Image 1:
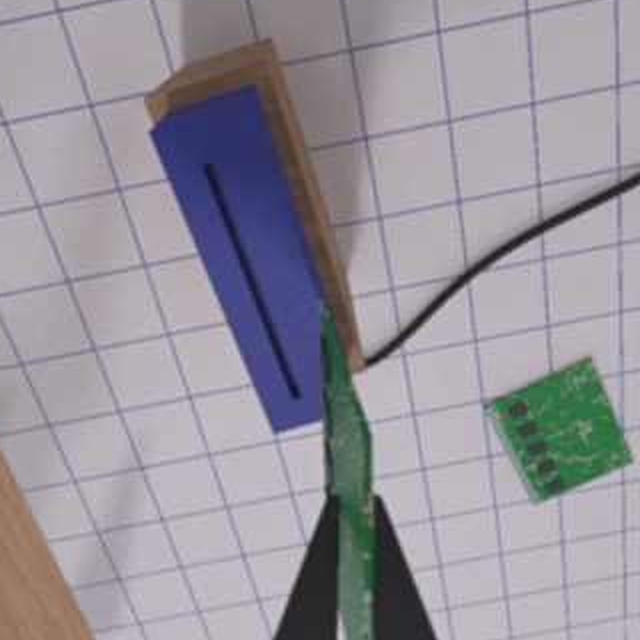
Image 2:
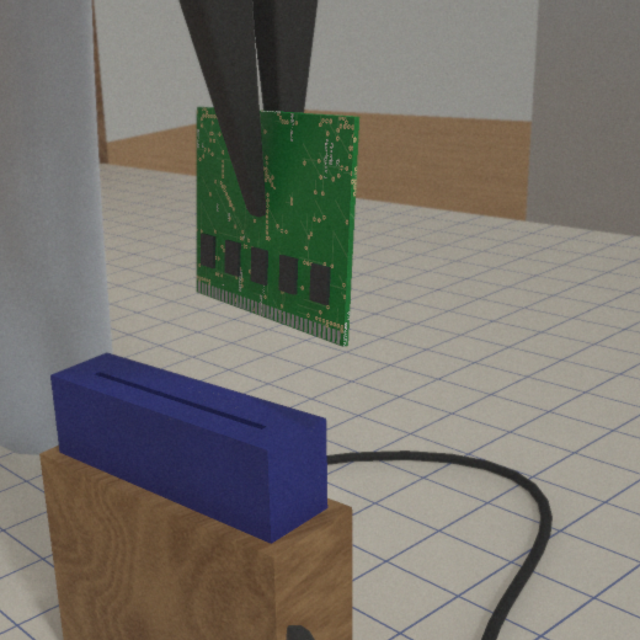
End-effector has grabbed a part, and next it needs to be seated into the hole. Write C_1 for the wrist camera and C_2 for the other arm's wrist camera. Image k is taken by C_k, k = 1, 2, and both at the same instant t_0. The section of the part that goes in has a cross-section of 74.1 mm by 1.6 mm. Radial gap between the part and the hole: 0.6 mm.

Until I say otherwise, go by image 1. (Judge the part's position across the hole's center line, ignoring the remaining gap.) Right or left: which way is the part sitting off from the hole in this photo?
right
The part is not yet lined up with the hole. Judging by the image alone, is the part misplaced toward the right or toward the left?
Toward the right
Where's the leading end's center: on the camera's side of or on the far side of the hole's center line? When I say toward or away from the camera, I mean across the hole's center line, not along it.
far side
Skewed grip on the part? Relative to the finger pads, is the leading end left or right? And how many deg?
left, 10 degrees
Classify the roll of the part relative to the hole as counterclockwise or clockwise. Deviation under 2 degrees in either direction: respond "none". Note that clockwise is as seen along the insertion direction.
clockwise
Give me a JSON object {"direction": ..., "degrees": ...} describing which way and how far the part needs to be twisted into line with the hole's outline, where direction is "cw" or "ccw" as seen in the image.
{"direction": "ccw", "degrees": 16}
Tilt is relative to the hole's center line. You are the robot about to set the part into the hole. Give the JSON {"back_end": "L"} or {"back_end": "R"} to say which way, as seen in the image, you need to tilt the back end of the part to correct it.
{"back_end": "L"}
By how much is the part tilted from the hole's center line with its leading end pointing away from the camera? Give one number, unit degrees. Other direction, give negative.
2
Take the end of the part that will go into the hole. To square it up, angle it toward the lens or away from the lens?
Toward the lens
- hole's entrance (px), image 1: (255, 290)
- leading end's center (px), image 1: (325, 431)
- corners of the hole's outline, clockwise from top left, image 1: (202, 167), (212, 164), (300, 395), (292, 398)
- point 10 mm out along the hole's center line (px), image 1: (254, 305)
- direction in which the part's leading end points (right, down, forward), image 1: [-0.15, -0.40, 0.90]
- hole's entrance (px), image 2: (173, 397)
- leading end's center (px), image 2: (264, 316)
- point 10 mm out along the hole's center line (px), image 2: (170, 368)
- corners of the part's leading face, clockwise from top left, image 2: (198, 293), (202, 292), (344, 345), (339, 345)
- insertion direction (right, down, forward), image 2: [0.10, 0.93, 0.36]
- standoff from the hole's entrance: 30 mm
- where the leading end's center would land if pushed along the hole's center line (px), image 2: (267, 411)
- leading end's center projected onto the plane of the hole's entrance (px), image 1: (320, 372)
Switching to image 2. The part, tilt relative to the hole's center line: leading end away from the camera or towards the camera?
towards
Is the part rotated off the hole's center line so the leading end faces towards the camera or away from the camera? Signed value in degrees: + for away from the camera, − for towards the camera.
-4
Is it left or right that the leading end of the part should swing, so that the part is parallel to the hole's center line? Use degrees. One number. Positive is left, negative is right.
-4
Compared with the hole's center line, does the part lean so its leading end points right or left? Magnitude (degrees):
left, 4 degrees
